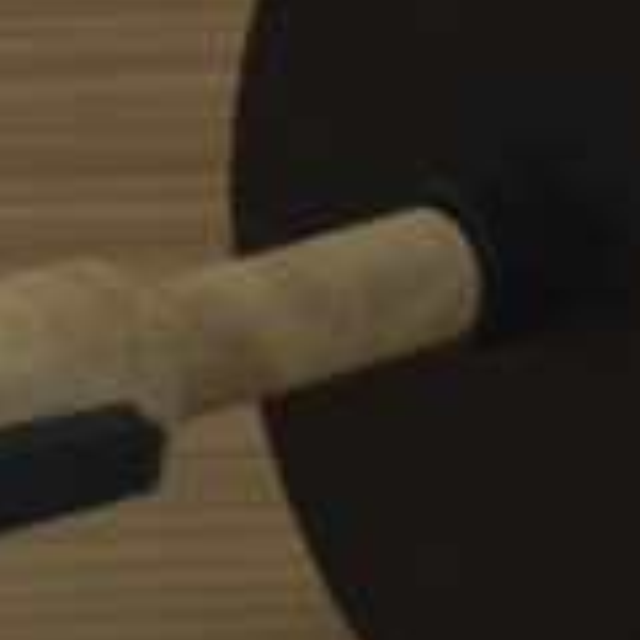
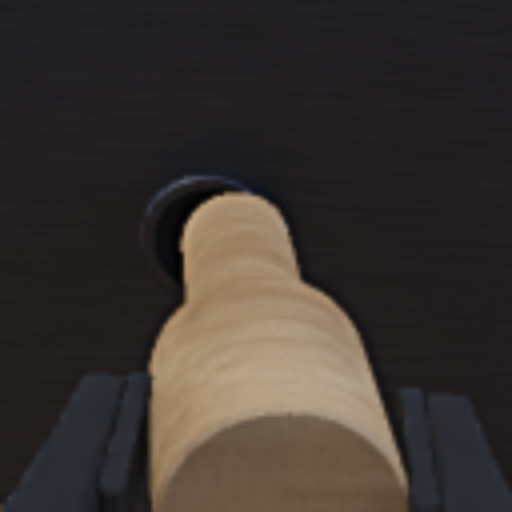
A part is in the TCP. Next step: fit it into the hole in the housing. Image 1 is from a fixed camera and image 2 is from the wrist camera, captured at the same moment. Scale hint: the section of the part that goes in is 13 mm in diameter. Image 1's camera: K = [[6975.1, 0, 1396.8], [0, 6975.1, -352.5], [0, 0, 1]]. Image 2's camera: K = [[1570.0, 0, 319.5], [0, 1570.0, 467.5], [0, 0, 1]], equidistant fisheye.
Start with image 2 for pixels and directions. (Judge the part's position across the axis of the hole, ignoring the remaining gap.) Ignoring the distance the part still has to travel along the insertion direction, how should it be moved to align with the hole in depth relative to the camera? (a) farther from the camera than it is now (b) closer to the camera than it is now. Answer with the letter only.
a
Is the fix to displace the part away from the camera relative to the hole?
Yes
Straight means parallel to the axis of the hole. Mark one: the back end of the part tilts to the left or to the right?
right
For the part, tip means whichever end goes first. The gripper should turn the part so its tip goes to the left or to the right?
So the tip goes to the right.
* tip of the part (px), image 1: (442, 271)
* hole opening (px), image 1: (440, 267)
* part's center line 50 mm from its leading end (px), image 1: (36, 391)
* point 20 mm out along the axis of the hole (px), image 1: (270, 306)
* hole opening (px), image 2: (207, 241)
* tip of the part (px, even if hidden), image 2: (235, 240)
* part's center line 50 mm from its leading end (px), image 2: (264, 412)
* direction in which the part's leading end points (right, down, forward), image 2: [-0.10, -0.45, 0.89]
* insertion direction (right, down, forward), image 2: [0.00, -0.44, 0.90]
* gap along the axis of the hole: 2.5 mm
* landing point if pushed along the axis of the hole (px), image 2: (236, 234)
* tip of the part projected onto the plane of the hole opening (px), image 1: (463, 267)
